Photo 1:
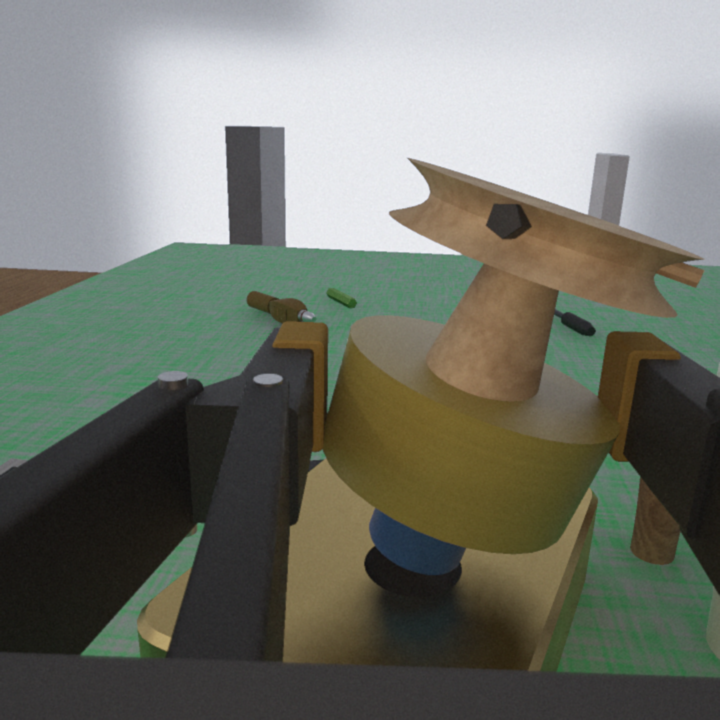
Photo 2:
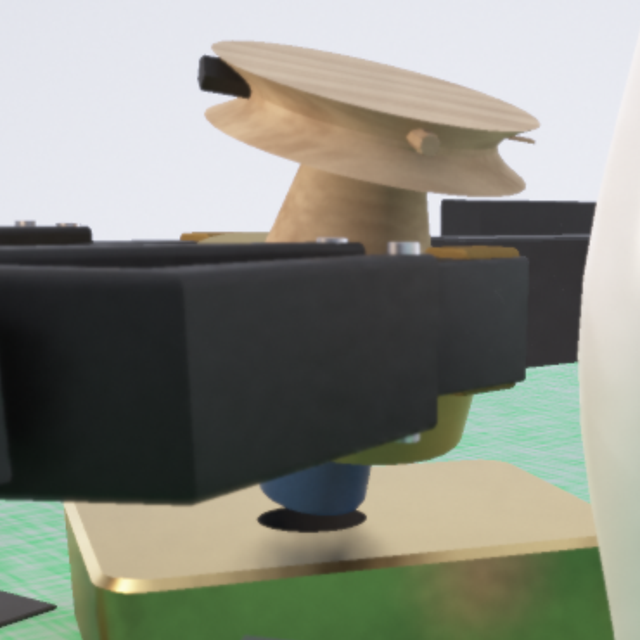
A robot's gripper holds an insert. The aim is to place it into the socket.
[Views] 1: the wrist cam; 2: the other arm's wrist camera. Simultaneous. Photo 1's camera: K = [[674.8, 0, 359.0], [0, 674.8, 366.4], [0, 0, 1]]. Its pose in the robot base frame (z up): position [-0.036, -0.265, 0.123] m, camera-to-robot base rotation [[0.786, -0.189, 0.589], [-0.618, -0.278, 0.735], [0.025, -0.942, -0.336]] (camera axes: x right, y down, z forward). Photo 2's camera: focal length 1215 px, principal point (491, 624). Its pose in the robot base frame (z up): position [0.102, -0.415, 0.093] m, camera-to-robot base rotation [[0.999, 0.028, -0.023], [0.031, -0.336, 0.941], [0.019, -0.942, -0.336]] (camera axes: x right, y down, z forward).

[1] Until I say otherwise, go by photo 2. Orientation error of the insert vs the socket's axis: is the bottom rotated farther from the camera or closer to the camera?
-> farther

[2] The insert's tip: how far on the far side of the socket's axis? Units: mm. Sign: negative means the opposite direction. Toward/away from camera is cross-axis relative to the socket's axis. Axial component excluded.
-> +0.1

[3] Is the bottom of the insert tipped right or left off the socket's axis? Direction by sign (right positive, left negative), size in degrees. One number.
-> -10
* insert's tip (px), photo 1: (413, 543)
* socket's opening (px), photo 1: (412, 564)
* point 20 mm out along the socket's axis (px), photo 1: (417, 488)
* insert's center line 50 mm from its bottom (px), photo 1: (493, 346)
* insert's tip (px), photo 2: (311, 491)
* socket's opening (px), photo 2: (312, 518)
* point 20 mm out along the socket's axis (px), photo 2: (309, 422)
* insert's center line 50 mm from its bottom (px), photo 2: (351, 252)
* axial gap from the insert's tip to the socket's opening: 5.7 mm
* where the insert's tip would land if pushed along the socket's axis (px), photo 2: (312, 517)
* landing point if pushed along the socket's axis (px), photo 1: (412, 564)

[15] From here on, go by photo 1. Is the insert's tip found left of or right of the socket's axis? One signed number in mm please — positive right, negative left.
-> -0.1
